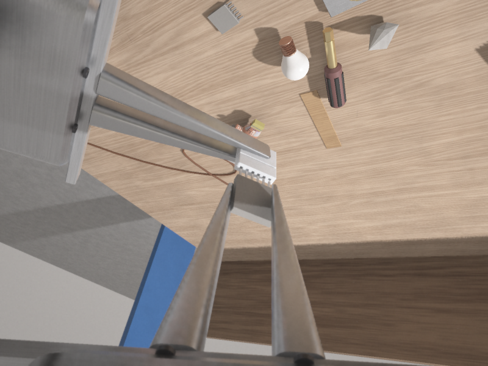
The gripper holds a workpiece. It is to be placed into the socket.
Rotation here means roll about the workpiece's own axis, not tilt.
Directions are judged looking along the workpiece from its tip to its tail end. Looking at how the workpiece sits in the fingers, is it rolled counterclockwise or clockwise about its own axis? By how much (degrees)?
28° counterclockwise
